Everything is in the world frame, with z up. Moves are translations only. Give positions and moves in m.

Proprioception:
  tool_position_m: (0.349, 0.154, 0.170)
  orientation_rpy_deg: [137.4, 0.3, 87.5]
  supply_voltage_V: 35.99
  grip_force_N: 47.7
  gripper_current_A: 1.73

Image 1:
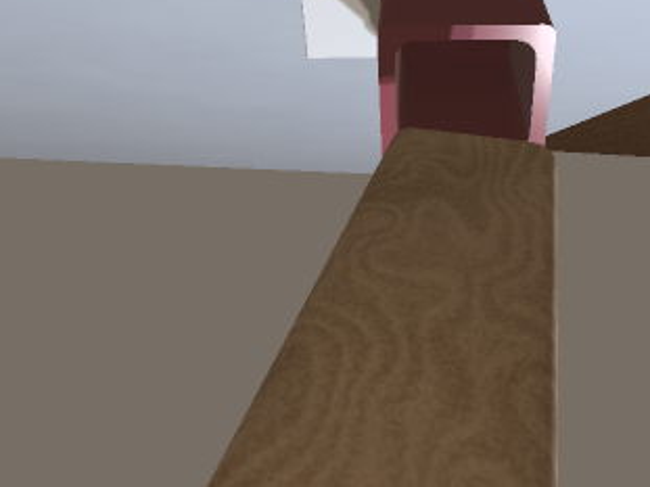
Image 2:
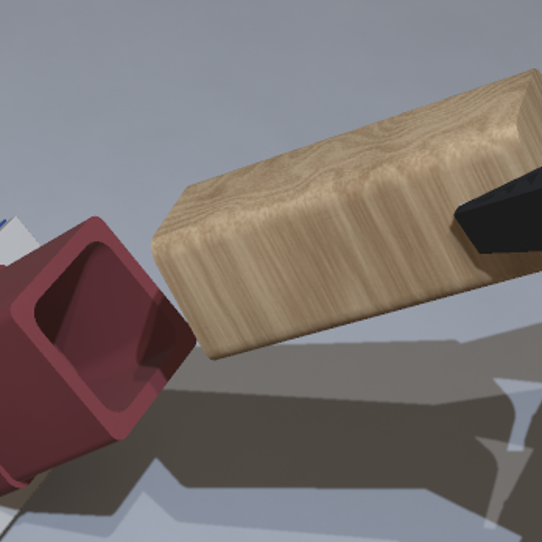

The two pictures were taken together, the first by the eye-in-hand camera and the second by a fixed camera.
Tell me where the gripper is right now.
(0.349, 0.154, 0.170)
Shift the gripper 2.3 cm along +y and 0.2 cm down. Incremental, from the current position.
(0.000, 0.023, -0.002)
